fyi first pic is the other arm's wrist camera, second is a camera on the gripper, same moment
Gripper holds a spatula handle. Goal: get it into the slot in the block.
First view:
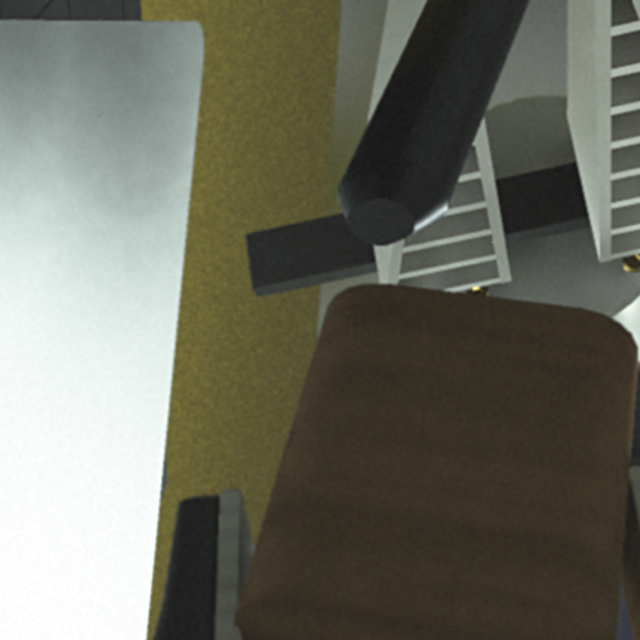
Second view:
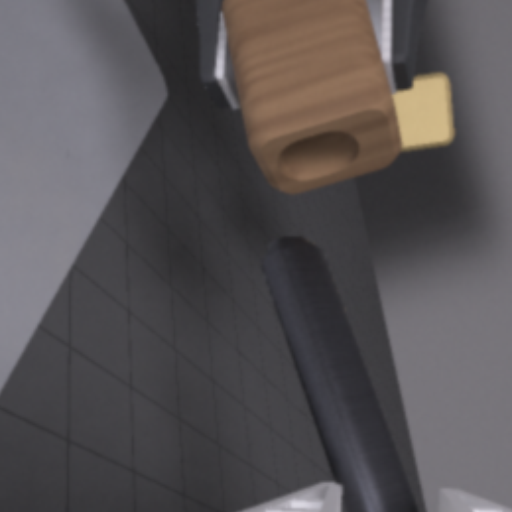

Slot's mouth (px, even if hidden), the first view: [454, 362]

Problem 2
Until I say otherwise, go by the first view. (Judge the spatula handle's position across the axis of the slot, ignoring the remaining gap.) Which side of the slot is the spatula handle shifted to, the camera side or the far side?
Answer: The camera side, 1.0 mm.

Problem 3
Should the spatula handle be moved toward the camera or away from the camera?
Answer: away from the camera

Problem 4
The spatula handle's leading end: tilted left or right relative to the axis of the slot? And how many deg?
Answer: Left, 6°

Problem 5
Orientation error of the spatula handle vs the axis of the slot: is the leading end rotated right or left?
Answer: Left
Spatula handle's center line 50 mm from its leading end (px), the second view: [366, 466]
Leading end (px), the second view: [287, 244]
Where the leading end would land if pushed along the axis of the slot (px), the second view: [273, 178]

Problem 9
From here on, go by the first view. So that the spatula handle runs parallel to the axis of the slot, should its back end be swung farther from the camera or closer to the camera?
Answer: Farther

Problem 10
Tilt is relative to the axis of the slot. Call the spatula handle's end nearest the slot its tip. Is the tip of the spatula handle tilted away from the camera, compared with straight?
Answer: Yes
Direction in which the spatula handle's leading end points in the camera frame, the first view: [-0.30, 0.79, -0.53]
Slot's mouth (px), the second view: [318, 156]

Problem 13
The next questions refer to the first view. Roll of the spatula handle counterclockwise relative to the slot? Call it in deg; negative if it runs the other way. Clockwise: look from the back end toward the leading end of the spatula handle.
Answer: -40

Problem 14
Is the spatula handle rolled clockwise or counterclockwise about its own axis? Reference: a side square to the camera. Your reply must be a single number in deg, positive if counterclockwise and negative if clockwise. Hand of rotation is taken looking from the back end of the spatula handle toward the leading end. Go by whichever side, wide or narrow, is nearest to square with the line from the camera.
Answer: 31
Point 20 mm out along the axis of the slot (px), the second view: [338, 239]
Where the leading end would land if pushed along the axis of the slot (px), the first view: [350, 330]

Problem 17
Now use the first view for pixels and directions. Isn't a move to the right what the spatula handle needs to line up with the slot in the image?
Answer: Yes
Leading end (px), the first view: [381, 222]
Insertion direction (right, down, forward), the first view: [-0.18, 0.79, -0.58]
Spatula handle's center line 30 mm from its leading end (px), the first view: [453, 56]
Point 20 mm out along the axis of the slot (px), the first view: [481, 230]

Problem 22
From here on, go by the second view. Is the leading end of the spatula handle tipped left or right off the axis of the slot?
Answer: Left

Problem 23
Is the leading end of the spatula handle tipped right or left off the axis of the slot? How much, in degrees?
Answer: Left, 7°
